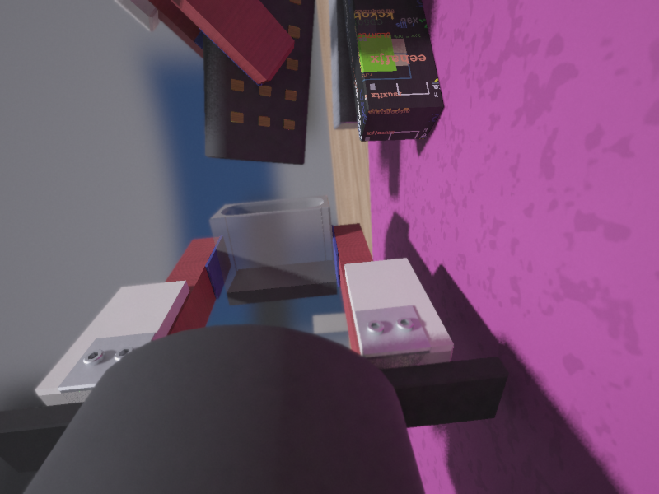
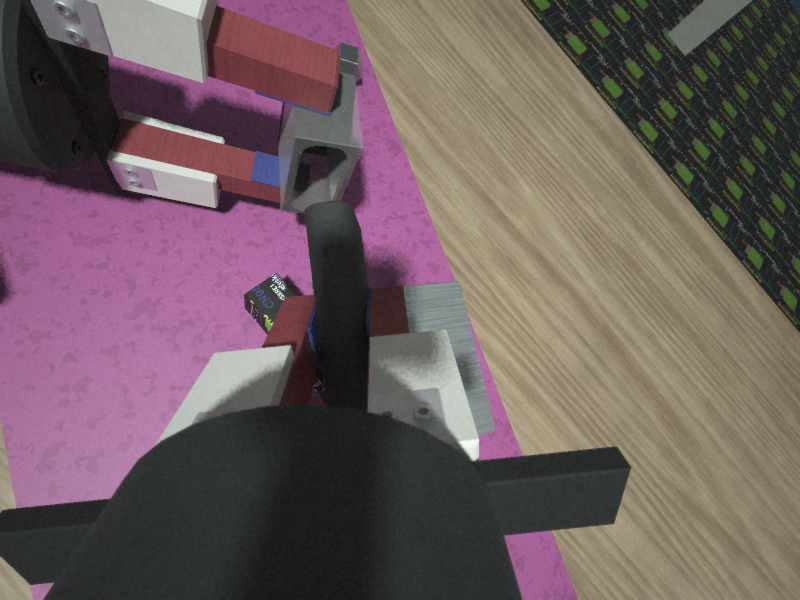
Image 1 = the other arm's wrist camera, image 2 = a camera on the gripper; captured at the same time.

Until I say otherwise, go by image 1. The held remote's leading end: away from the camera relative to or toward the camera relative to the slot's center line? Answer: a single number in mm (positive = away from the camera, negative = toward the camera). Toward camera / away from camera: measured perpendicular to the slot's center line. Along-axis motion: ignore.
5.9
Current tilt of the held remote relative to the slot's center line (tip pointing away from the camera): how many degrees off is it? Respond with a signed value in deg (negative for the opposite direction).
-3
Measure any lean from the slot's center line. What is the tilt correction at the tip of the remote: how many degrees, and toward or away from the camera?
3° away from the camera
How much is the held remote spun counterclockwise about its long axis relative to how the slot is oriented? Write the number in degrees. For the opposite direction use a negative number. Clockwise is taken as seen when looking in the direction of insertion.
24
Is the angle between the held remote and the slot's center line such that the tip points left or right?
left
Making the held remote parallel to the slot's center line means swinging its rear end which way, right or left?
left
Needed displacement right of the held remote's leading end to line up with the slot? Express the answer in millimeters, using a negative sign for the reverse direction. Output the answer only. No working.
4.0
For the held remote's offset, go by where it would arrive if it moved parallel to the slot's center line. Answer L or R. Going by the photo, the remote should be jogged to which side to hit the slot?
R
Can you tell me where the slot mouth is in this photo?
[273, 205]
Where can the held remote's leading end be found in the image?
[257, 161]
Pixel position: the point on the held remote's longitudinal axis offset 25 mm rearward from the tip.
[258, 103]
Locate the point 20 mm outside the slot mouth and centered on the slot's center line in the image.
[266, 162]
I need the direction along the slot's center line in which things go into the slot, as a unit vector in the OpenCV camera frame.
[0.08, 0.93, 0.37]
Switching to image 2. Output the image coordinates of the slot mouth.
[317, 183]
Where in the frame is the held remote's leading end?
[335, 220]
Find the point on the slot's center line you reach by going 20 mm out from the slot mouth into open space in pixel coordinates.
[320, 223]
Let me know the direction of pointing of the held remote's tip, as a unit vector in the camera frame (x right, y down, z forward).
[-0.14, -0.99, 0.10]
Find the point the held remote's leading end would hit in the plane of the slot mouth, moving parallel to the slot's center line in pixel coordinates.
[331, 178]
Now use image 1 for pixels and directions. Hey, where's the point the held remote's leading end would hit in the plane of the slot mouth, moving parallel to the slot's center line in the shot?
[264, 204]
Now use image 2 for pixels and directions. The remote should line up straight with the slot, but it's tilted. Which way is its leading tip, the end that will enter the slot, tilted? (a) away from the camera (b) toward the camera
b
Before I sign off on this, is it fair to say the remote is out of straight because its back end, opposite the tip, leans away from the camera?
Yes
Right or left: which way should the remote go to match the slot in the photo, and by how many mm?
Left, 6.2 mm
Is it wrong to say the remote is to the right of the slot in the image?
No
